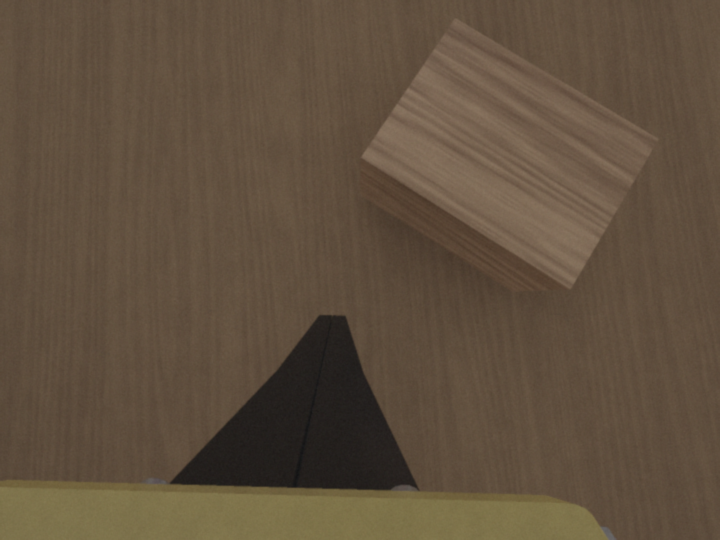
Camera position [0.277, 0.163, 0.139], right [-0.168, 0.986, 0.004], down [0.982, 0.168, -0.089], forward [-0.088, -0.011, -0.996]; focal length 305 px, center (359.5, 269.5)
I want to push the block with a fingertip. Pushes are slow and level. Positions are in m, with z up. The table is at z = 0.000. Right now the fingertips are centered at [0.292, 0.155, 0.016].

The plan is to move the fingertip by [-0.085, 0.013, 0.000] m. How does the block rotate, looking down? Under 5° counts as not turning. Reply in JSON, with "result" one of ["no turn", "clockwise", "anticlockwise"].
{"result": "clockwise"}

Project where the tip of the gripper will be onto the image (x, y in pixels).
[398, 134]

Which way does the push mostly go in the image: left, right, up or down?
up

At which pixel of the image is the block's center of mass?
[487, 171]

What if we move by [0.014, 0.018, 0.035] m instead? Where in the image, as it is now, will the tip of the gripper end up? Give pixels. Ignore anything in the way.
[377, 405]
